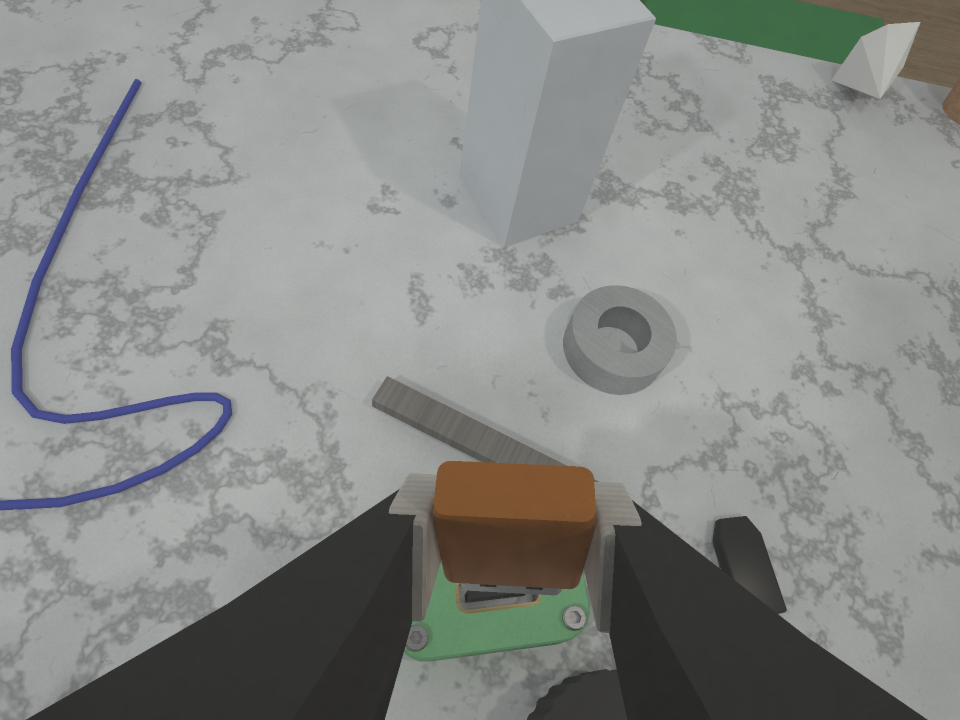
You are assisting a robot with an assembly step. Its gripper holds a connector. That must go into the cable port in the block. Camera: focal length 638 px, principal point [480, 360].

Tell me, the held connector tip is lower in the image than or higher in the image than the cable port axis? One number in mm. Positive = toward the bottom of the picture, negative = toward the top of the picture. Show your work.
Tip at [511, 576], cable port at [498, 590]
Gap along the axis ≈ 44.3 mm
Pushed straight in, it lands at [485, 605]
Its miss has a component of 14.6 px toward the bottom of the picture
Scale that way ≈ 3.82 px/mm
Offset = 14.6 / 3.82 = 3.8 mm
Final answer: 3.8
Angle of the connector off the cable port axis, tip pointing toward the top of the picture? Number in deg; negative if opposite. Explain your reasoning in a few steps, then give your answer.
Tip at [511, 576]
30 mm back along its center line: [513, 518]
If it were straight, that would be at [539, 544]
The difference has a component of 26.9 px toward the top of the picture
At about 5.75 px/mm, that's 26.9 / 5.75 = 4.7 mm
Its rear end leans asin(4.7 / 30) = 9° that way, so its tip points toward the bottom of the picture
Final answer: -9
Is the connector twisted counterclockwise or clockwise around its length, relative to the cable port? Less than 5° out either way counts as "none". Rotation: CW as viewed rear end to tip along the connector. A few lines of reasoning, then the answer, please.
Across its tip, its midline runs from [461, 573] to [562, 578]
Matched to the cable port, that would run from [461, 583] to [561, 568]
So it's rolled about 11° clockwise
Final answer: clockwise
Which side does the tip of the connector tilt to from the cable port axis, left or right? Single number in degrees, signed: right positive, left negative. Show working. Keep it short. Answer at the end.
Tip at [511, 576]
30 mm back along its center line: [513, 518]
If it were straight, that would be at [539, 544]
The difference has a component of 24.6 px left
At about 5.63 px/mm, that's 24.6 / 5.63 = 4.4 mm
Its rear end leans asin(4.4 / 30) = 8° that way, so its tip points right
Final answer: 8
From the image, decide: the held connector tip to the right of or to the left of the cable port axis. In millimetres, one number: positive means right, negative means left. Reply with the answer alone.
-3.8
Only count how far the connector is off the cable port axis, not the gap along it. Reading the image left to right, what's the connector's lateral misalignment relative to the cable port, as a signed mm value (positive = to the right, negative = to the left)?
-3.8 mm
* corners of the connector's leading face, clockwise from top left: [462, 556], [562, 561], [562, 596], [460, 590]
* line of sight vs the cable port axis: 12°
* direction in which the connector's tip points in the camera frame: [0.03, 0.61, 0.79]
